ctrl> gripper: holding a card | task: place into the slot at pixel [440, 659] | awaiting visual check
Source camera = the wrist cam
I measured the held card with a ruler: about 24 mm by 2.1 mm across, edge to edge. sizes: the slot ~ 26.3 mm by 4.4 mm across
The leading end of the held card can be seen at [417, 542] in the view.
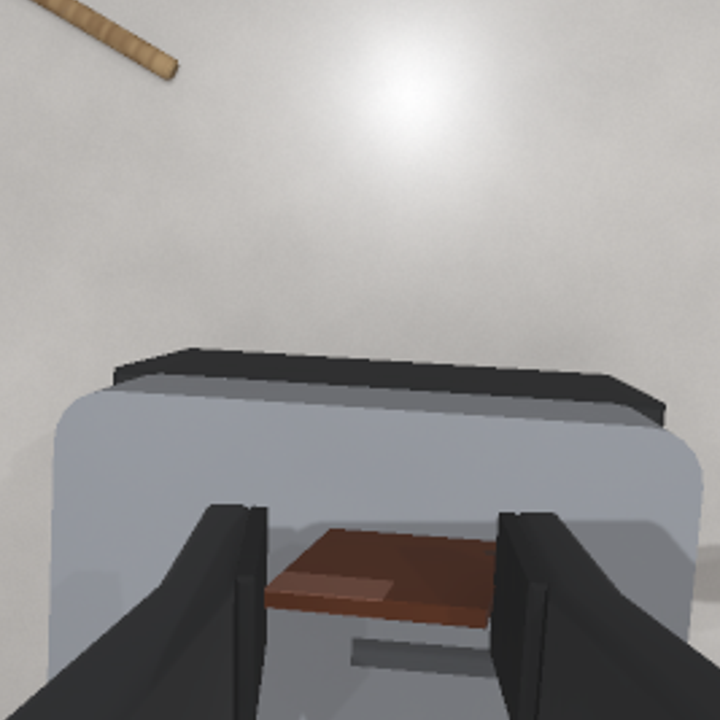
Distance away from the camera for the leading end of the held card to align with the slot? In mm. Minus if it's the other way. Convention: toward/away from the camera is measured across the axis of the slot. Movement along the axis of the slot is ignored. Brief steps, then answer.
Leading end at [417, 542], slot at [440, 659]
Gap along the axis ≈ 10.9 mm
Pushed straight in, it lands at [418, 523]
Its miss has a component of 134.7 px nearer to the camera
Scale that way ≈ 6.67 px/mm
Offset = 134.7 / 6.67 = 20.2 mm
Final answer: 20.2
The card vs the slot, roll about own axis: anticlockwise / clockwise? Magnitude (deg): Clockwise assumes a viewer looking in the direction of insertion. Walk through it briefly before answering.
Across its leading end, its midline runs from [330, 535] to [507, 549]
Matched to the slot, that would run from [330, 532] to [507, 552]
So it's rolled about 2° anticlockwise
Final answer: 2° anticlockwise
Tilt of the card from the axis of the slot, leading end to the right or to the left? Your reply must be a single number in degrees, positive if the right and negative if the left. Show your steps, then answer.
Leading end at [417, 542]
30 mm back along its center line: [375, 603]
If it were straight, that would be at [412, 611]
The difference has a component of 36.9 px to the left
At about 9.4 px/mm, that's 36.9 / 9.4 = 3.9 mm
Its rear end leans asin(3.9 / 30) = 7° that way, so its leading end points to the right
Final answer: 7
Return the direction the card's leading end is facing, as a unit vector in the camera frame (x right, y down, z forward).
[0.22, -0.09, 0.97]
